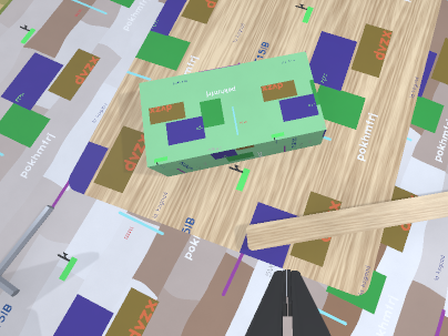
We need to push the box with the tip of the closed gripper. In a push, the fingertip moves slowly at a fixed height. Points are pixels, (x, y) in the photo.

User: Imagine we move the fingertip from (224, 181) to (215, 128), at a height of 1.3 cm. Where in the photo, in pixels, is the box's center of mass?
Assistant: (235, 115)

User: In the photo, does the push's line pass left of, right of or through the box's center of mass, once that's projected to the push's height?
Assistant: Left of it

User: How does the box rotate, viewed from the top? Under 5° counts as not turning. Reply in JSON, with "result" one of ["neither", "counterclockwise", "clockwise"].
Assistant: {"result": "clockwise"}
